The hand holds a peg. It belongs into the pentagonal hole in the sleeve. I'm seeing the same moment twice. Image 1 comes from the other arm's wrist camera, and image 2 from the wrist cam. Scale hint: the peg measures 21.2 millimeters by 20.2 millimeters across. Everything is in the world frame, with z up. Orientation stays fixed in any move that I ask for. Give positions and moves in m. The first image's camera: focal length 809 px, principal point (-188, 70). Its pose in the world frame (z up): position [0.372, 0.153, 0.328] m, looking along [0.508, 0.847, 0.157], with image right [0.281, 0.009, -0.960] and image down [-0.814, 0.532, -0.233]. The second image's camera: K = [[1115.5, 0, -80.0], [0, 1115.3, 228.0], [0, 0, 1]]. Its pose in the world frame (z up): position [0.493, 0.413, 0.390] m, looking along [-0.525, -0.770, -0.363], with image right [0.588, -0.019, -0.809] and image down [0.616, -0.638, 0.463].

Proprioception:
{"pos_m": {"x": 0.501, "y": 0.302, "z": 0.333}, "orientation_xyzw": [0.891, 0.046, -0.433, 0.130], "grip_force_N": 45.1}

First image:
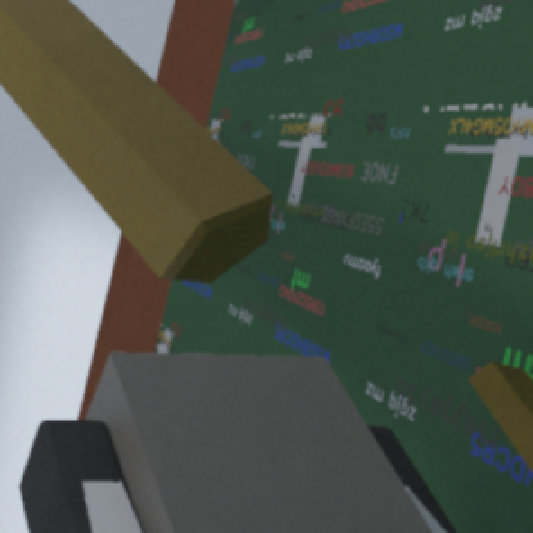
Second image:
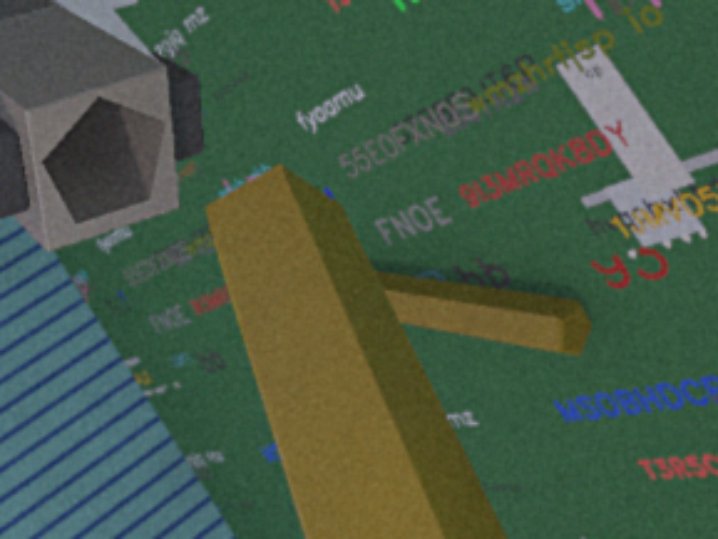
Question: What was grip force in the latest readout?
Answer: 45.1 N
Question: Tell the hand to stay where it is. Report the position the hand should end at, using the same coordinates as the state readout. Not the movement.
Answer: {"x": 0.501, "y": 0.302, "z": 0.333}
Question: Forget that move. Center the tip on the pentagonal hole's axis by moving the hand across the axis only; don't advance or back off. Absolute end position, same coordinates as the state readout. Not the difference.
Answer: {"x": 0.495, "y": 0.306, "z": 0.347}
